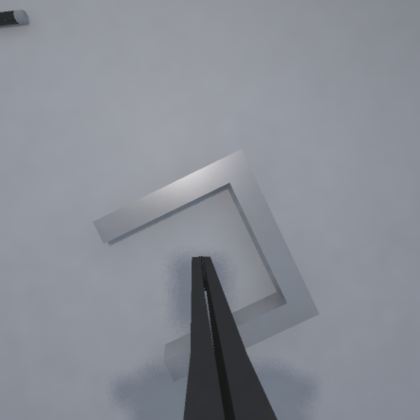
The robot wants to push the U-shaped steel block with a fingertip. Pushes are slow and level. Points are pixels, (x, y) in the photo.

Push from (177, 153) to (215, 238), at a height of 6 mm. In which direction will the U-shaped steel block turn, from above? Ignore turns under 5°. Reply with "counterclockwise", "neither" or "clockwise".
neither
